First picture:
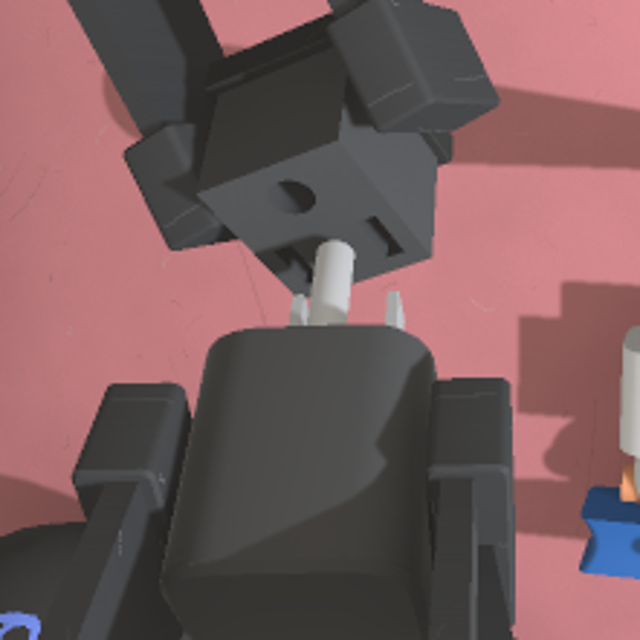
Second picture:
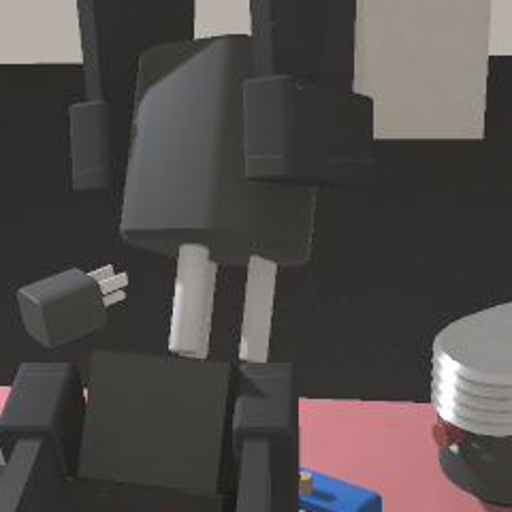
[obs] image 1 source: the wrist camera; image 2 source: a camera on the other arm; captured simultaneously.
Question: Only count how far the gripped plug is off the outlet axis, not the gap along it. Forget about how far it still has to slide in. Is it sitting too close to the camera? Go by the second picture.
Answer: No
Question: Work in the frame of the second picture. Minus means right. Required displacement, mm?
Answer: 3.6 mm
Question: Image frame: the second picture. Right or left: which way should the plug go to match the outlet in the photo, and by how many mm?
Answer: Left, 3.6 mm
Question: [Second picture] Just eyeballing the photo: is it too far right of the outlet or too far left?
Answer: It's too far right.
